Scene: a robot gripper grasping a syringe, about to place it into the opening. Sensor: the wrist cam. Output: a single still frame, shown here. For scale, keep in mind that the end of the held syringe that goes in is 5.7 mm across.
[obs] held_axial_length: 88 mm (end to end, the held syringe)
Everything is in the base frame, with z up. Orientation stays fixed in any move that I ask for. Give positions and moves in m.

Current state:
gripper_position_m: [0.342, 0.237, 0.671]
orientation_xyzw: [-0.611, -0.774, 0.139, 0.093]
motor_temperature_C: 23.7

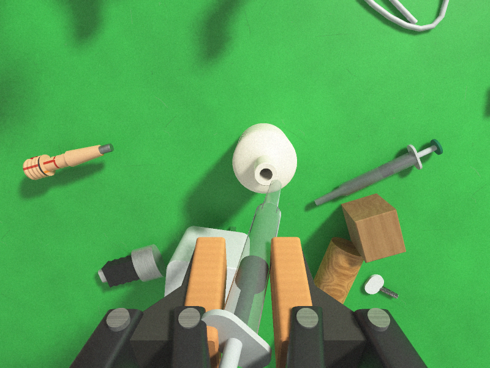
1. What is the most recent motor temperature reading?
23.7 C

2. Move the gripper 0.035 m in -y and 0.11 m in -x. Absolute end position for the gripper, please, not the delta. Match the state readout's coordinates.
[0.232, 0.202, 0.671]
